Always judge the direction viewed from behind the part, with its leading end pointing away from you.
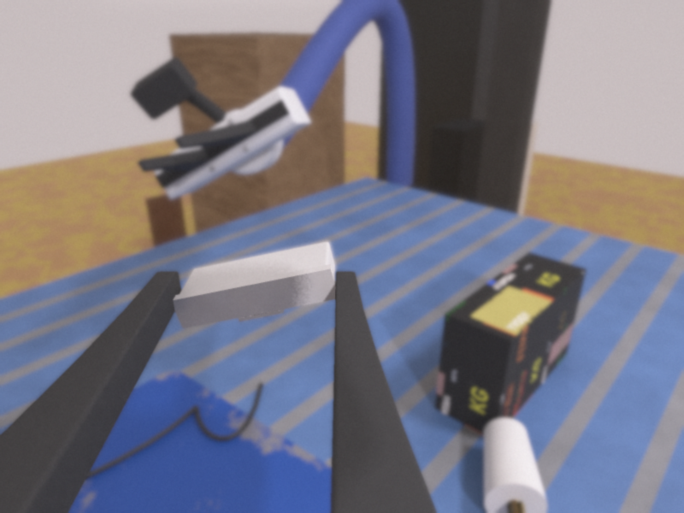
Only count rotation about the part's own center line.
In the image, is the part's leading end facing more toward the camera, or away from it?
Away

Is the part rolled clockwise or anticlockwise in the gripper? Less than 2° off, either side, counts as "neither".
Anticlockwise
